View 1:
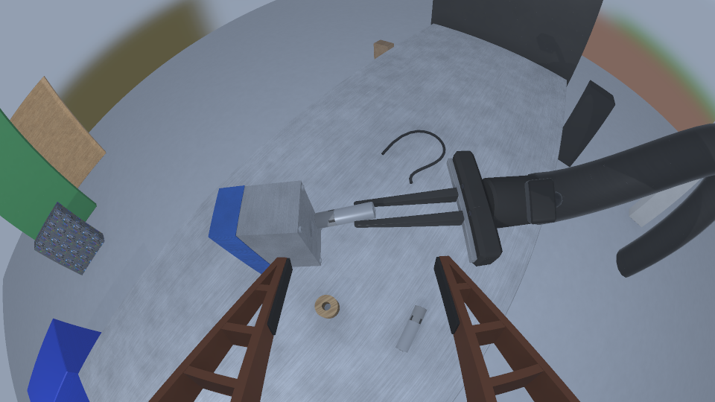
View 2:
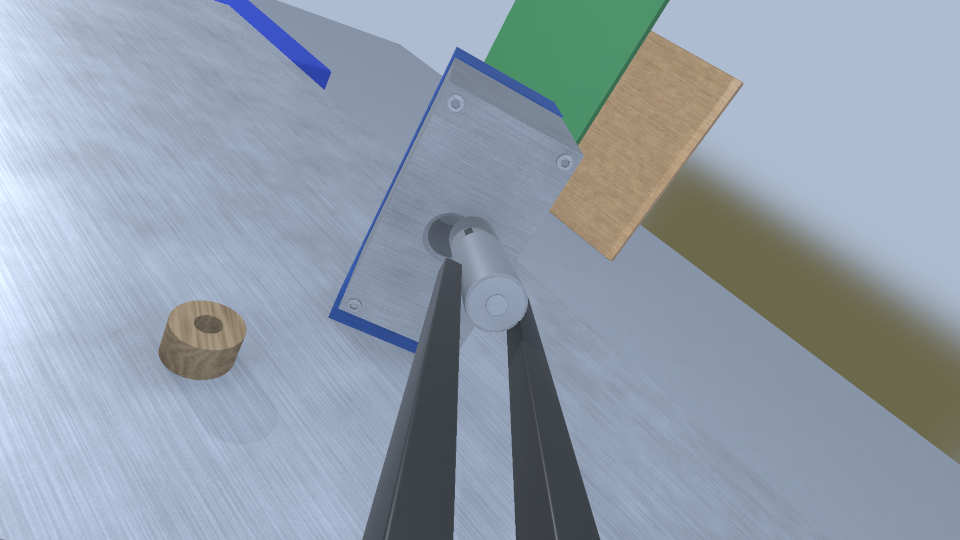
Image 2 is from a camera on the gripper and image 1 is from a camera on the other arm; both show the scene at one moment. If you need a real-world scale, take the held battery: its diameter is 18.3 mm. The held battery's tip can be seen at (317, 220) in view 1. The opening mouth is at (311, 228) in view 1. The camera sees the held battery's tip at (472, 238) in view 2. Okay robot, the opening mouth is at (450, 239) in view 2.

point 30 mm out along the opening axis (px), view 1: (337, 227)
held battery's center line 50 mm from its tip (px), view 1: (360, 212)
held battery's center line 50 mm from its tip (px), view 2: (489, 284)
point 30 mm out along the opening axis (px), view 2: (447, 274)
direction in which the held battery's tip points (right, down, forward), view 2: [-0.12, -0.34, 0.93]
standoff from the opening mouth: 8.4 mm
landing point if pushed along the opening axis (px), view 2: (472, 229)
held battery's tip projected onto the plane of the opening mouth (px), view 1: (310, 221)

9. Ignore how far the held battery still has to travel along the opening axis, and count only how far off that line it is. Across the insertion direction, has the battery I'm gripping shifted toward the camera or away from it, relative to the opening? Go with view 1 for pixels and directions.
It has shifted toward the camera.

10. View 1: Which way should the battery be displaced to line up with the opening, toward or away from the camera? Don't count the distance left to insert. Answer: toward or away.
away

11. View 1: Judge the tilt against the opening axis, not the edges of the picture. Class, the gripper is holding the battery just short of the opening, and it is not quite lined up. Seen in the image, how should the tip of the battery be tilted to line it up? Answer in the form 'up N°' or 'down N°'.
up 6°

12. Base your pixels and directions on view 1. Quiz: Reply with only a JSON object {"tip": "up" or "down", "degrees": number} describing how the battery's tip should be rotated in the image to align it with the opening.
{"tip": "up", "degrees": 6}

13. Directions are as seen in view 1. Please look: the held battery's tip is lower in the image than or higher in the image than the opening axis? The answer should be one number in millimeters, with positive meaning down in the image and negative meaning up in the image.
-8.8

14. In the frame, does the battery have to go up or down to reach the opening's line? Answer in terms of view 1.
It has to go down in the frame.

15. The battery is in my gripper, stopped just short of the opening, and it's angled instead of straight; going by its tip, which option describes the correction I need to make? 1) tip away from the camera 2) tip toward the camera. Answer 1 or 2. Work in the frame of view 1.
2

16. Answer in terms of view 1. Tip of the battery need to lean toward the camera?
Yes
